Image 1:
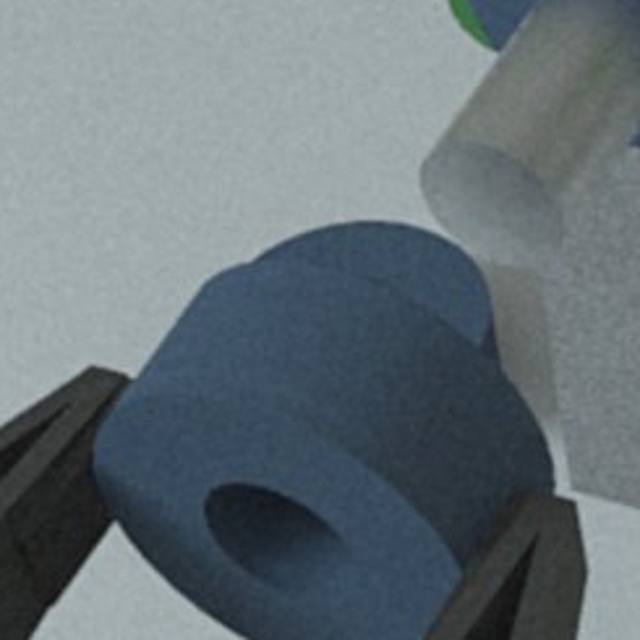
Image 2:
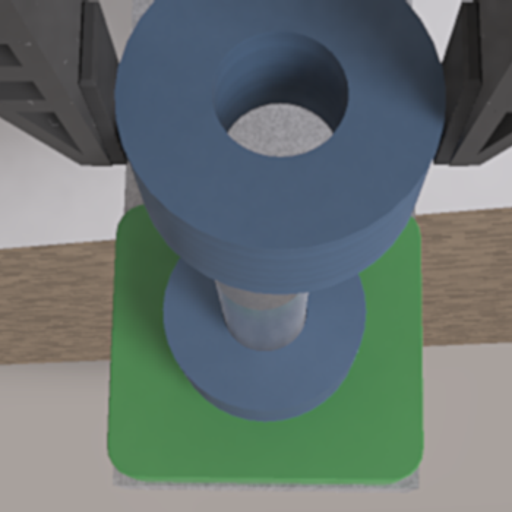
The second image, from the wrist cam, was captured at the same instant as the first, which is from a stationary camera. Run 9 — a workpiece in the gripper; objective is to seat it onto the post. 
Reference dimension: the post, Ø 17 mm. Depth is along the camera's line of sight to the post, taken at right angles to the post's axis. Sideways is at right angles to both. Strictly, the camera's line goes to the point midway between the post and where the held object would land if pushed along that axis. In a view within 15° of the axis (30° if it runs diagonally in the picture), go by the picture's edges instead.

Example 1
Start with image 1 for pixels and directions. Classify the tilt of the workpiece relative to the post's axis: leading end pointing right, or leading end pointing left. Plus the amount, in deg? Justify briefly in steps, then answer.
Leading end at [370, 409]
10 mm back along its center line: [323, 480]
If it were straight, that would be at [322, 477]
The difference has a component of 2.1 px right
At about 10.05 px/mm, that's 2.1 / 10.05 = 0.2 mm
Its rear end leans asin(0.2 / 10) = 1° that way, so its leading end points left
=> left, 1 deg

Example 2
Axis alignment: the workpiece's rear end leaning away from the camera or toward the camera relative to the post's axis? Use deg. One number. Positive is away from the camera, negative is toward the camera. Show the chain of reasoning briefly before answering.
If it were straight, the workpiece would be seen about 56° from end-on
It's seen about 58° from end-on
Its rear end leans 58 - 56 = 2° away from the camera, so its leading end points toward the camera
=> +2

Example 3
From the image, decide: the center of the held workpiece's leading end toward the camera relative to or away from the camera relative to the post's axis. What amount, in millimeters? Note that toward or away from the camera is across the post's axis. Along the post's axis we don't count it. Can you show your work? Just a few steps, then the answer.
Image 1: leading end at [370, 409], post at [491, 204]
Image 2: leading end at [280, 158], post at [261, 261]
Let g be the gap along the axis, d the offset away from image 1's camera, and s the offset to the right in image 1
s ≈ 1.6 mm
In image 1 it looks 24.1 mm out along the axis: 0.78 g + 0.62 d = 24.1
In image 2 it looks 3.8 mm across the axis (right is positive): 0.58 d - 0.82 s = 3.8
Solving: g = 23.9 mm, d = 8.8 mm
=> away, 8.8 mm
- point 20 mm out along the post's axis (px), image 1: [403, 332]
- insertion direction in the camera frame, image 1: [0.40, -0.66, 0.64]
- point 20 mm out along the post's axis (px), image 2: [258, 222]
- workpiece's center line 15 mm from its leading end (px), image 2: [280, 107]
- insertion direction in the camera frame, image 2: [0.00, 0.16, 0.99]
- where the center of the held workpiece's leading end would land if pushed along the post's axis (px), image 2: [280, 214]
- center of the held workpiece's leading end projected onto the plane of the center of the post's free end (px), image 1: [474, 256]
